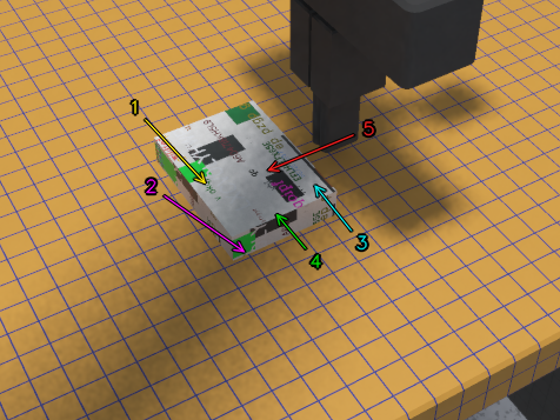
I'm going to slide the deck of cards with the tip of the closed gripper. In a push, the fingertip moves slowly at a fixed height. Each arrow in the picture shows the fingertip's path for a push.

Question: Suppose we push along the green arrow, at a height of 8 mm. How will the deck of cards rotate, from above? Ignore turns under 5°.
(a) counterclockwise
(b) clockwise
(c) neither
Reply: c
